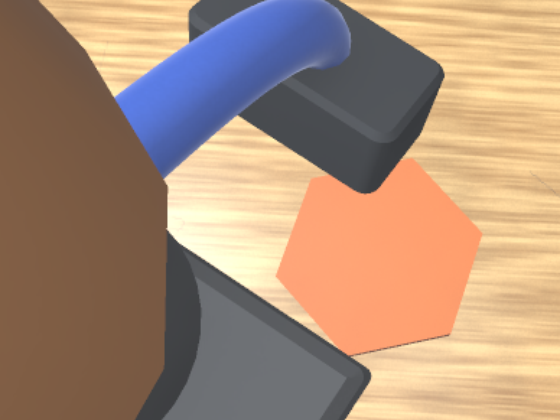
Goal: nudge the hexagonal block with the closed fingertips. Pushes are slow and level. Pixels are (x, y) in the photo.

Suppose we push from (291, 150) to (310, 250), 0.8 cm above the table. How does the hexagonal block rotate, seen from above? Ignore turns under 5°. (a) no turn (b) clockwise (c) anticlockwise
c
